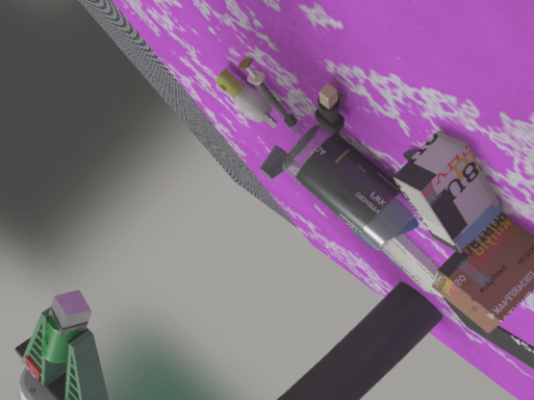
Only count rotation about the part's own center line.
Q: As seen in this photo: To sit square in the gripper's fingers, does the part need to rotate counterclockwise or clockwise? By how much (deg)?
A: counterclockwise, 14.5°
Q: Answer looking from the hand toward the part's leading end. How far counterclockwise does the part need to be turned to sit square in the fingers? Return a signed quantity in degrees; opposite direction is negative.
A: -14.5
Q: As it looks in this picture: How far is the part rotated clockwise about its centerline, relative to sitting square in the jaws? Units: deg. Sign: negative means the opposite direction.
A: +14.5
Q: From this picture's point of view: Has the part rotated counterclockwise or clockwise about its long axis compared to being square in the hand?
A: clockwise
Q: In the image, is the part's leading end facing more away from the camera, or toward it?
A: toward
